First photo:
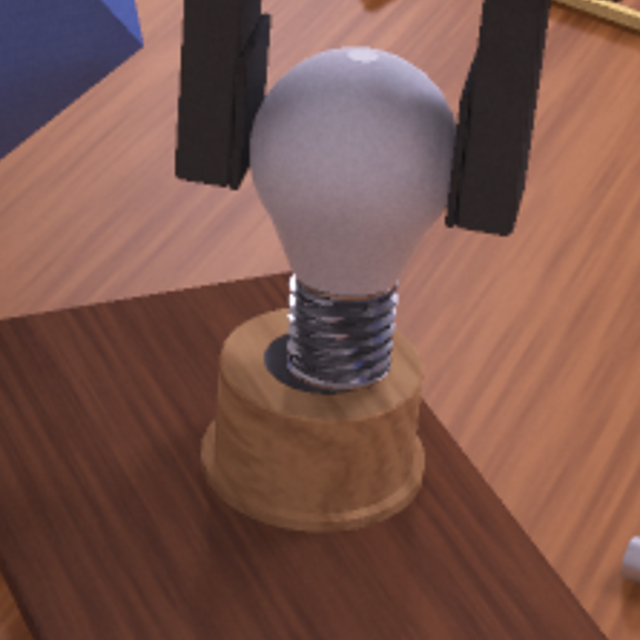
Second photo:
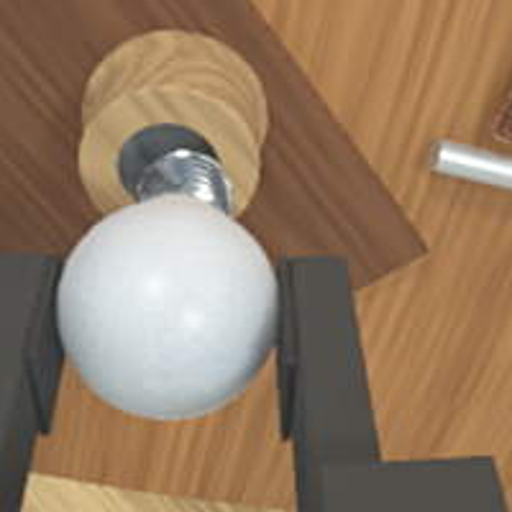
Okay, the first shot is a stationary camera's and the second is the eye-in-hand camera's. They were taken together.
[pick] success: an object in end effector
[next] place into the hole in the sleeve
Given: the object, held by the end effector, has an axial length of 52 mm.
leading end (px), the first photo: [338, 366]
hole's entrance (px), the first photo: [322, 360]
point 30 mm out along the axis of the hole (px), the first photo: [336, 198]
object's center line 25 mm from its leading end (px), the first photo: [349, 223]
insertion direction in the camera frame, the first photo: [-0.10, 0.85, 0.52]
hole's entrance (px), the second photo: [168, 168]
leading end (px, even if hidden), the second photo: [186, 190]
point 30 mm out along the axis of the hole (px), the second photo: [156, 272]
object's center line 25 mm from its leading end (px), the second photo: [174, 266]
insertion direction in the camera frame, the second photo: [0.02, -0.42, 0.91]
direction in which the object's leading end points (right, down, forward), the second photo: [0.04, -0.33, 0.94]
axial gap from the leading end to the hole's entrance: 1.8 mm
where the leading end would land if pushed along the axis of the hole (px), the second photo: [186, 185]
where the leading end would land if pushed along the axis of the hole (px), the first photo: [337, 376]
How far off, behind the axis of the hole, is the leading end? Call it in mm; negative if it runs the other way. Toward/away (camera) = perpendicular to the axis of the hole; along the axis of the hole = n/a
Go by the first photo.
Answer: -4.0
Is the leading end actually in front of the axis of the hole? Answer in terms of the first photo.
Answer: yes
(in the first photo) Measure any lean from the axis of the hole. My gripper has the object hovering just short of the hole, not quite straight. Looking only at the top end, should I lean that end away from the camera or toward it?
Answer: Toward the camera.
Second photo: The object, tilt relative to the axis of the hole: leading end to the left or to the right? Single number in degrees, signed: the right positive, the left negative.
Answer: 2
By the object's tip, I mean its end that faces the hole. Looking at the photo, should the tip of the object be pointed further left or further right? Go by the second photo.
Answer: It should be pointed further left.
